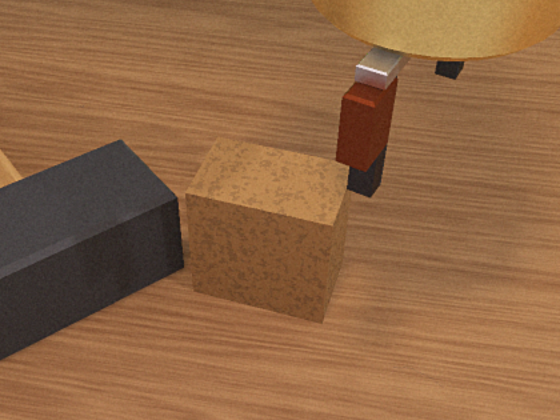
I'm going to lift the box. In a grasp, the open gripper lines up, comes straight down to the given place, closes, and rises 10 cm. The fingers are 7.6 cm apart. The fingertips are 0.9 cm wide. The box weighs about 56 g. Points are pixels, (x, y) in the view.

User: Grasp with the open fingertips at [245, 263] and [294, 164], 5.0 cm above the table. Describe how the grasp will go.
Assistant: It's held firmly, and lifts cleanly.
